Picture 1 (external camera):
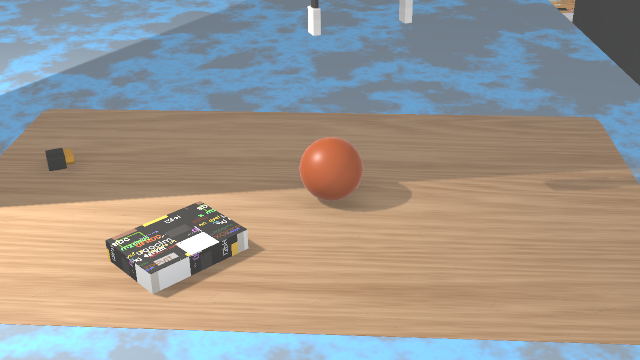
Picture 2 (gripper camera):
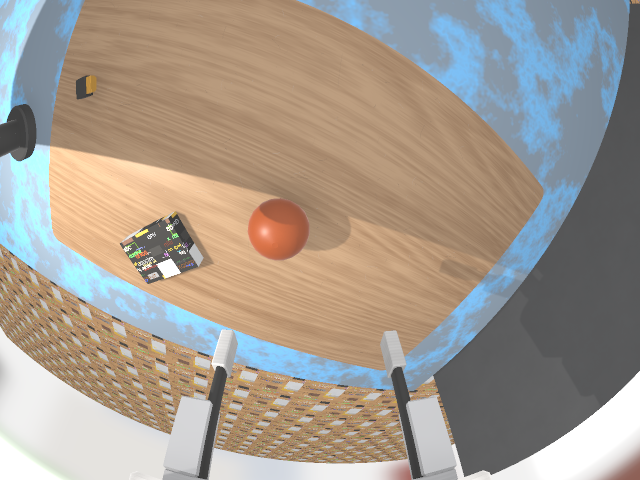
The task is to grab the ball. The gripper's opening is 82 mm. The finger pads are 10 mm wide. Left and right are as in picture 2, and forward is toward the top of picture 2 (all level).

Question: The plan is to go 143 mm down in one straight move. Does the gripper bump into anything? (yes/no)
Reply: yes
